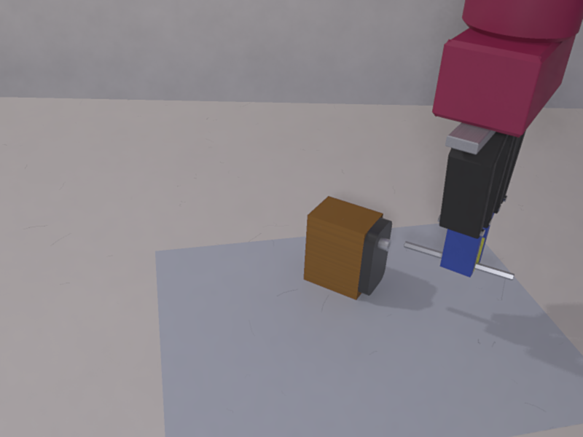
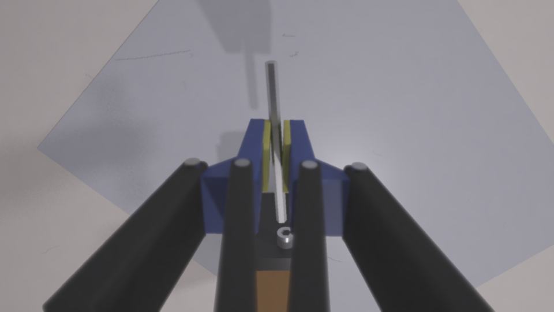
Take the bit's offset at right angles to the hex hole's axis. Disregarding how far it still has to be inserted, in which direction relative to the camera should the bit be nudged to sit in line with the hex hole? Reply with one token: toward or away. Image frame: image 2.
away
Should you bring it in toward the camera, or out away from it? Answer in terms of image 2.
Out away from it
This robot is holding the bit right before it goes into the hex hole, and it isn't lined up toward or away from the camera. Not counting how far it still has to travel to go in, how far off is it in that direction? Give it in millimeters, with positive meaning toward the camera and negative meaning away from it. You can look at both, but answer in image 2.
+4.3 mm
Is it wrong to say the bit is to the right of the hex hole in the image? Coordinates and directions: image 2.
Yes
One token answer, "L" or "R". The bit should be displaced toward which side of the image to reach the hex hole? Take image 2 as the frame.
R
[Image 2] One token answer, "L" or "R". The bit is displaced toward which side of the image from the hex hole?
L
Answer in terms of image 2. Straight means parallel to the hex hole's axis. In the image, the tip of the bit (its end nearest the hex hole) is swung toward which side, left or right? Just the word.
right
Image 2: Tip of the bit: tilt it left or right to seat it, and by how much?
Left by 2.7°
